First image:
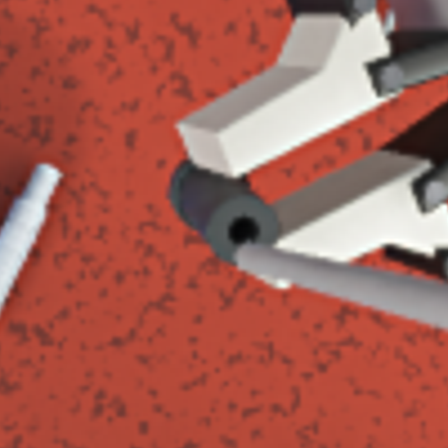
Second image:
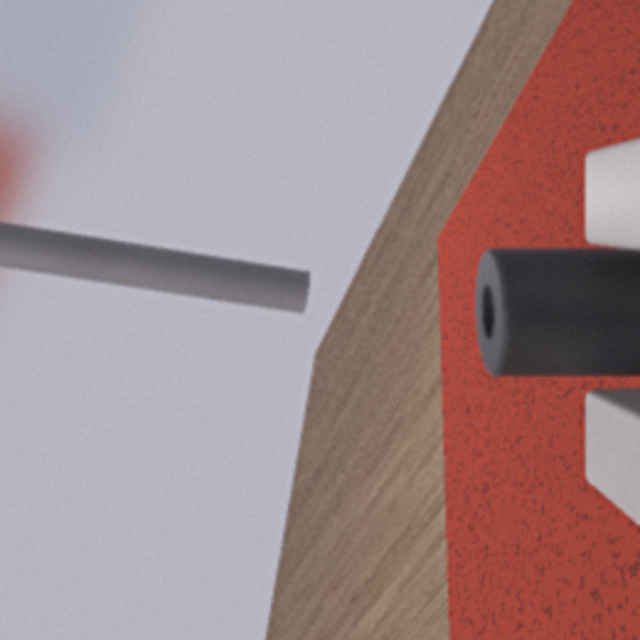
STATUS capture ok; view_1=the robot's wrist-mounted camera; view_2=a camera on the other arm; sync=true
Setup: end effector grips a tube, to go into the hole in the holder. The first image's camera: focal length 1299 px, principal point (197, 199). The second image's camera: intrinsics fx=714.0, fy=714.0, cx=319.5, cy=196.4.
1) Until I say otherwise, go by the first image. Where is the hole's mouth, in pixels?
(243, 231)
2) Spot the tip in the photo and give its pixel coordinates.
(249, 256)
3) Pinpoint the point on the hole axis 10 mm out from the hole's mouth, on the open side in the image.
(255, 245)
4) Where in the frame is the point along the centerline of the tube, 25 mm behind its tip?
(289, 266)
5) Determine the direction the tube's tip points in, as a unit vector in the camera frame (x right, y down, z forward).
[-0.20, -0.02, 0.98]
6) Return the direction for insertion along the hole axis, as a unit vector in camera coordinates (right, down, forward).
[-0.17, -0.21, 0.96]
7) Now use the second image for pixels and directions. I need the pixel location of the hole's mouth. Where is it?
(487, 311)
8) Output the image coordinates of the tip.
(306, 292)
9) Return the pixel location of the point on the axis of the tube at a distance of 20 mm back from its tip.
(121, 263)
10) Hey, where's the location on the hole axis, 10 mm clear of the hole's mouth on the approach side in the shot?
(392, 311)
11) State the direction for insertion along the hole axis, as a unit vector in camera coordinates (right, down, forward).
[1.00, 0.00, 0.00]
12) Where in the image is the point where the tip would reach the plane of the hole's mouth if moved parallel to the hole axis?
(482, 292)
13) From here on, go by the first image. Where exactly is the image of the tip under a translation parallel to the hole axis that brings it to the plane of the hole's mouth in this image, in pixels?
(227, 229)
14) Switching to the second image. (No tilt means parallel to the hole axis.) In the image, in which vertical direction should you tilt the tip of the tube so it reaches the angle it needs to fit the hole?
Up
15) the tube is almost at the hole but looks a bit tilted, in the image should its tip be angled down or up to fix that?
its tip should be angled up.
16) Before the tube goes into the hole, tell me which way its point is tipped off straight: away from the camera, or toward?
Away
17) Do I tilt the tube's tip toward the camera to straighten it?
Yes.
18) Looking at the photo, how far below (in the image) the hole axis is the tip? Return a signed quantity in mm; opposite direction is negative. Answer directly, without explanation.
-2.0
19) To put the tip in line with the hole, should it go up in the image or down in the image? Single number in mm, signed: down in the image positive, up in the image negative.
2.0
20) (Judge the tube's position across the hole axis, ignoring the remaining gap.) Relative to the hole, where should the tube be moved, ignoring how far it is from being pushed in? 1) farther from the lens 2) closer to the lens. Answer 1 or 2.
2
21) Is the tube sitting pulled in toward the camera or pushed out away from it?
Pushed out away from the camera, 2.3 mm.
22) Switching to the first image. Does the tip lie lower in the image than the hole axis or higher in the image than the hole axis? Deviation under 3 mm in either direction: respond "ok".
ok
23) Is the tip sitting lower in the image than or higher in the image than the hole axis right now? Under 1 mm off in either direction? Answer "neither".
neither
